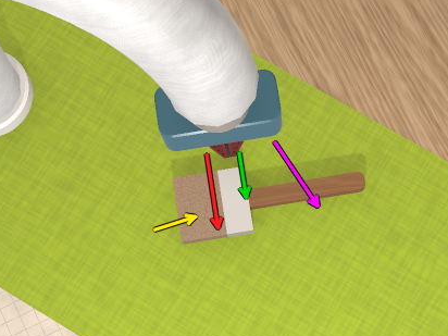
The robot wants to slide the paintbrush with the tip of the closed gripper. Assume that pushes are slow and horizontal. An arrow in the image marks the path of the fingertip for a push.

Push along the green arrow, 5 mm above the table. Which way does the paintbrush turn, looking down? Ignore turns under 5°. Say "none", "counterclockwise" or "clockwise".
none
